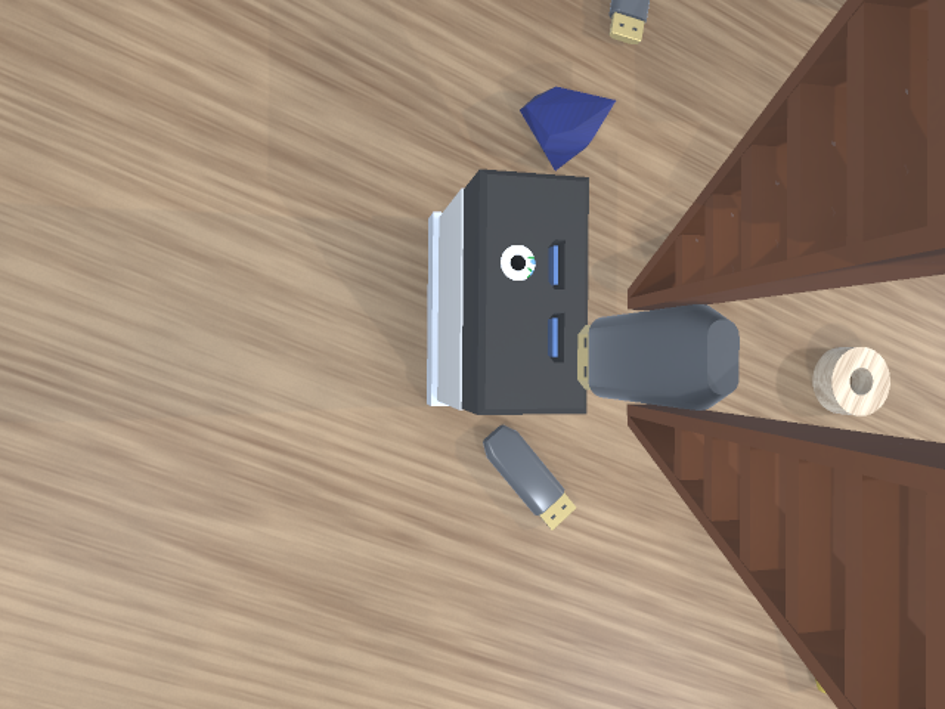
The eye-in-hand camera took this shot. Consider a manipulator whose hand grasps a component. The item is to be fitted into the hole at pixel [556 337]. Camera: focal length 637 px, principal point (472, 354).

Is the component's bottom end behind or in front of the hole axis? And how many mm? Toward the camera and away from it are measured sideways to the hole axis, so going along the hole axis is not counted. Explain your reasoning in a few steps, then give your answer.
Tip at (586, 357), hole at (556, 337)
Gap along the axis ≈ 44.9 mm
Pushed straight in, it lands at (525, 357)
Its miss has a component of 31.4 px toward the viewer
Scale that way ≈ 3.29 px/mm
Offset = 31.4 / 3.29 = 9.5 mm
Answer: In front, 9.5 mm

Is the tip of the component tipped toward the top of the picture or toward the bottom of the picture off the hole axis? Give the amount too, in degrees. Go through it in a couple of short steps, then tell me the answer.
Tip at (586, 357)
30 mm back along its center line: (660, 357)
If it were straight, that would be at (654, 357)
The difference has a component of 0.0 px toward the top of the picture
At about 5.77 px/mm, that's 0.0 / 5.77 = 0.0 mm
Its back end leans asin(0.0 / 30) = 0° that way
Answer: 0°

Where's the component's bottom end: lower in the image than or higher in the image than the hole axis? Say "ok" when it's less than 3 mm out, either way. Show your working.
Tip at (586, 357), hole at (556, 337)
Gap along the axis ≈ 44.9 mm
Pushed straight in, it lands at (525, 357)
Its miss has a component of 18.3 px toward the bottom of the picture
Scale that way ≈ 3.45 px/mm
Offset = 18.3 / 3.45 = 5.3 mm
Answer: Lower
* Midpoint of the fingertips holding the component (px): (644, 357)
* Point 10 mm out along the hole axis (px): (568, 336)
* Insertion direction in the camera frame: [-0.22, 0.00, 0.98]
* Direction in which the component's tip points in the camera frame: [-0.25, 0.00, 0.97]
